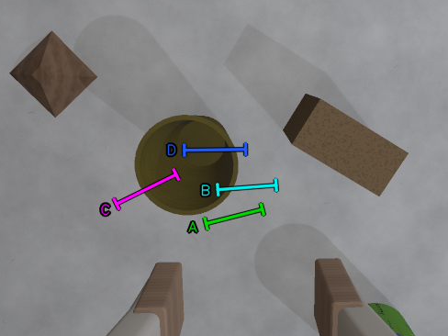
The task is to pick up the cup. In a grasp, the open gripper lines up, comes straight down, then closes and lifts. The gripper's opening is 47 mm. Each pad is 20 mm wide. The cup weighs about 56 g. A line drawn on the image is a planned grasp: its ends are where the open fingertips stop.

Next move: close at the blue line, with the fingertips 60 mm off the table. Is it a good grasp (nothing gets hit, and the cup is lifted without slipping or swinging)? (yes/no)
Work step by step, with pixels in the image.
Open fingertips: [184, 150] and [245, 149]
Way in: clear.
The fingers overlap it by 24 mm from their tips.
Width at the pads: 8 mm
Once gripped, the pads press on it about 10° from head-on.
Weight: about 56 g
Center of mass: [195, 152], 33 mm horizontally from the middle of where it's gripped
The pads can hold that.
Answer: yes
